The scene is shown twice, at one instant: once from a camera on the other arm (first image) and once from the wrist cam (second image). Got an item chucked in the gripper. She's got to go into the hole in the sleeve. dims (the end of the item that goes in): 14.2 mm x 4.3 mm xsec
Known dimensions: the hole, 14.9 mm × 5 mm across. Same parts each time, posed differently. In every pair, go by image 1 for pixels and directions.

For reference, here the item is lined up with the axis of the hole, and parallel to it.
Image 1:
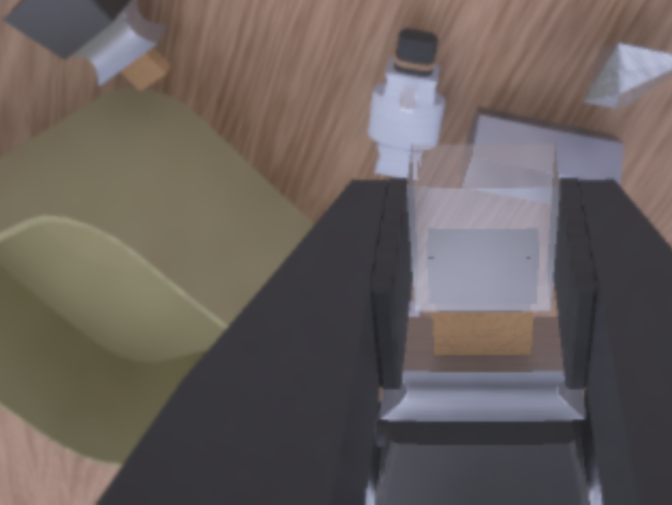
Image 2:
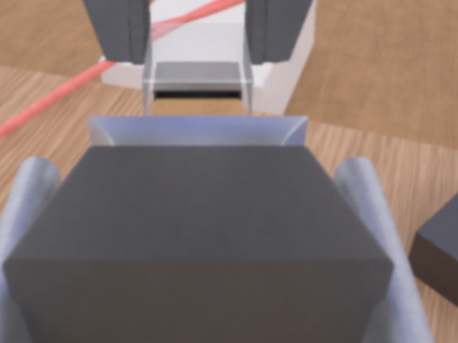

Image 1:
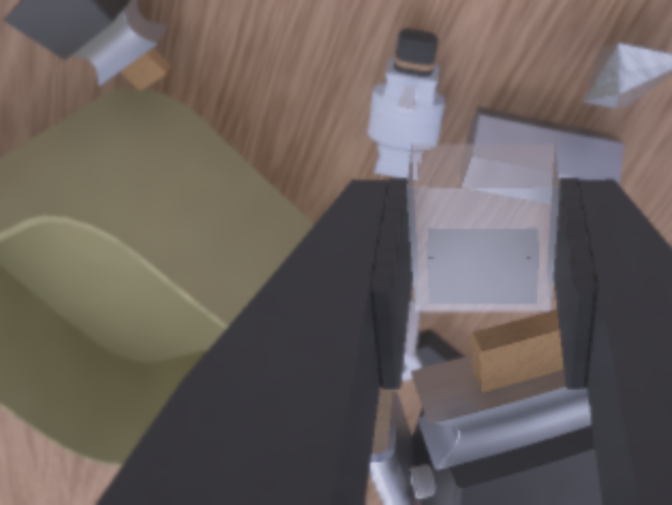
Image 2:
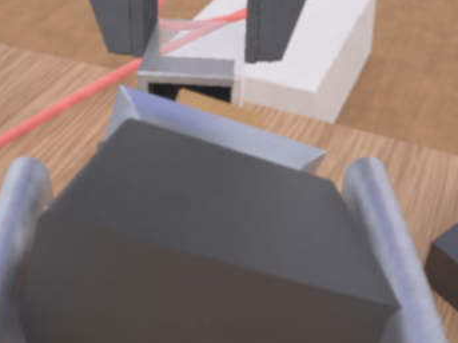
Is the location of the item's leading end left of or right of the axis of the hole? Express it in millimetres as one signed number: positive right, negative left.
6

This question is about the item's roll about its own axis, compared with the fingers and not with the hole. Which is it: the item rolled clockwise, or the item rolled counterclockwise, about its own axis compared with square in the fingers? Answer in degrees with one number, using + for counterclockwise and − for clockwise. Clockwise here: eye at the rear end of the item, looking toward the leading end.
-18

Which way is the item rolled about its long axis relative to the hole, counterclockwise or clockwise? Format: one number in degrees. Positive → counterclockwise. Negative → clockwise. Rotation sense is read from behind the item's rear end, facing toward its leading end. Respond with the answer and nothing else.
-18

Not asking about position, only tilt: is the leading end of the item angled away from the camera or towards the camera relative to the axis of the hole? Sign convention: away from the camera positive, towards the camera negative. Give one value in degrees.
0
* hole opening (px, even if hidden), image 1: [482, 291]
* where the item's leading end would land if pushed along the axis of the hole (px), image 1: [523, 299]
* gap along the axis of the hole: 7 mm

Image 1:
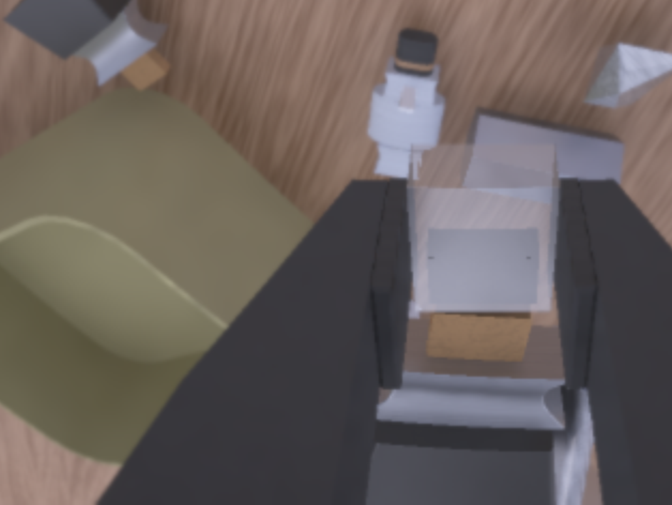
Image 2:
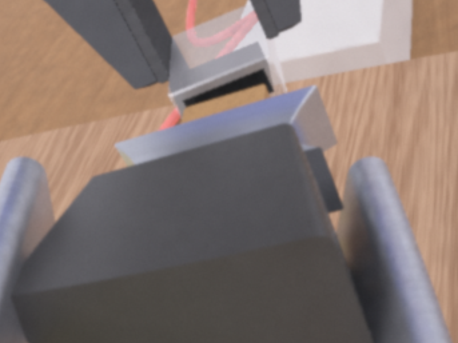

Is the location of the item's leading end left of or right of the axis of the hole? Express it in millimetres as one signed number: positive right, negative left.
0

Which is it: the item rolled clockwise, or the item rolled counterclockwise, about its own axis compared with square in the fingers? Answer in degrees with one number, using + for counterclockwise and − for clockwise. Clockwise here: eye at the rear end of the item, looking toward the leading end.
24

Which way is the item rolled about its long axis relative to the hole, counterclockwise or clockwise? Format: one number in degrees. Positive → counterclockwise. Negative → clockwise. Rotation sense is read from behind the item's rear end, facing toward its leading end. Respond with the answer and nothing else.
-1

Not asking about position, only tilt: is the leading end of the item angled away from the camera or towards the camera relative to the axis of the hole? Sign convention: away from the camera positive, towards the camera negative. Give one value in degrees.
1
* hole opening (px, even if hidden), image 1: [482, 291]
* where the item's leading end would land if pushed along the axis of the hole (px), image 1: [483, 291]
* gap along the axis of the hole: 3 mm

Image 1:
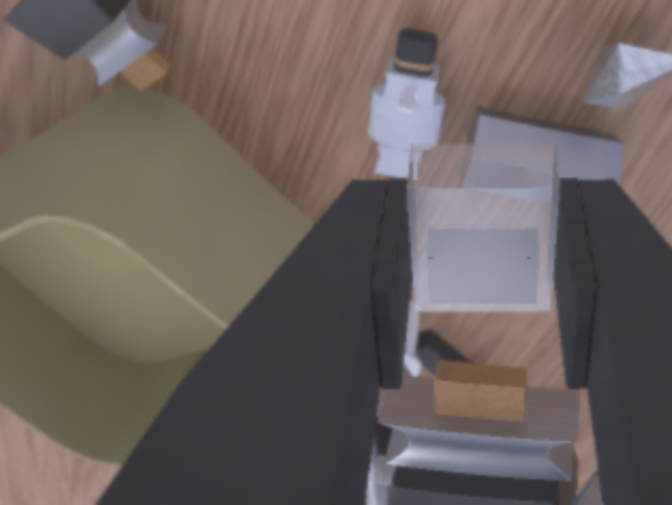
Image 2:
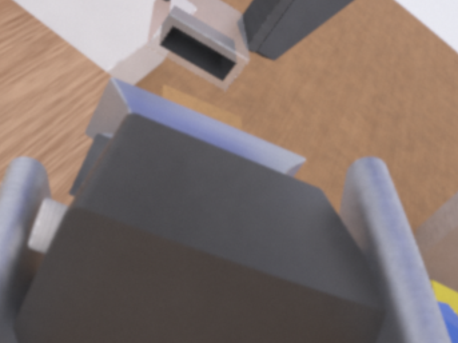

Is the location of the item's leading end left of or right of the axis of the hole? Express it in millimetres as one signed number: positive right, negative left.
0

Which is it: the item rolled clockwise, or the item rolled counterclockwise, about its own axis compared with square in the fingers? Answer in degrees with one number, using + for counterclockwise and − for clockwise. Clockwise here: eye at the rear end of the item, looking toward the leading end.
-26

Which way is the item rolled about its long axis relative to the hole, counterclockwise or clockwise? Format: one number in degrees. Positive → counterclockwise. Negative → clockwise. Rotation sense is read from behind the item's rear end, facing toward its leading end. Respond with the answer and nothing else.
7

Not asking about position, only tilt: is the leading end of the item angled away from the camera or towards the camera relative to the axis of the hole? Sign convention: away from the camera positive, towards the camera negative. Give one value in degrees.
0
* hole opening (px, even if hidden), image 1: [482, 291]
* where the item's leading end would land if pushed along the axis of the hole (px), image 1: [480, 290]
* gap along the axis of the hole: 21 mm

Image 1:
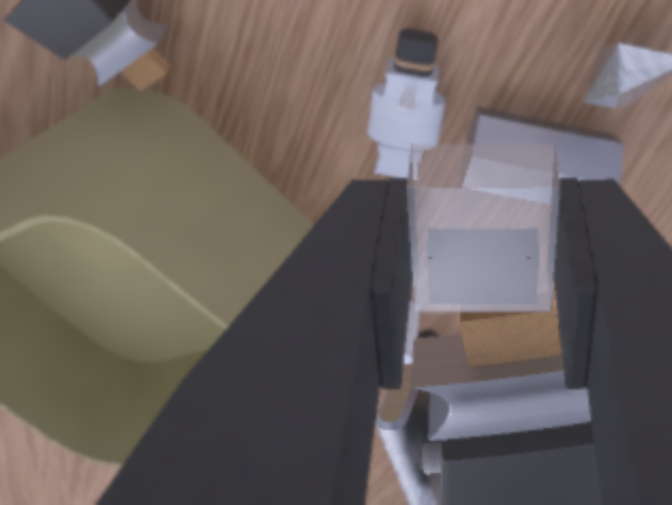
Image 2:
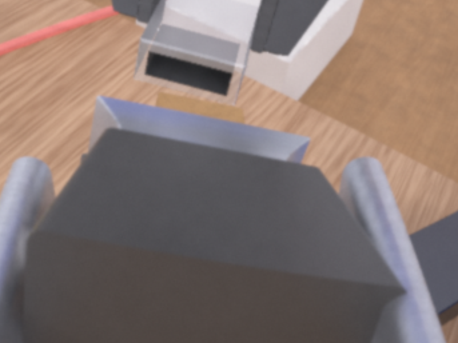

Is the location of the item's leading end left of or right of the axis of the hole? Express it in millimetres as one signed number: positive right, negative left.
3

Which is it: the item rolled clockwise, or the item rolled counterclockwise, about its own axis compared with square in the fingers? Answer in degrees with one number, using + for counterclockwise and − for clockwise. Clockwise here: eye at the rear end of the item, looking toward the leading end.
-13

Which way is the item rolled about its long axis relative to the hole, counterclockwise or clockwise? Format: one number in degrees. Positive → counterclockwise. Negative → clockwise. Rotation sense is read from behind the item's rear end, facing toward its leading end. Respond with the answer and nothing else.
-2

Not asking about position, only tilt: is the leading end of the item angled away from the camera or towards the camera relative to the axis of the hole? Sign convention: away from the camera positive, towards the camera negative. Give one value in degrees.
5
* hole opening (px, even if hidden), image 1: [482, 291]
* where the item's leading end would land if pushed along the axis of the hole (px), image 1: [506, 279]
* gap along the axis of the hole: 6 mm
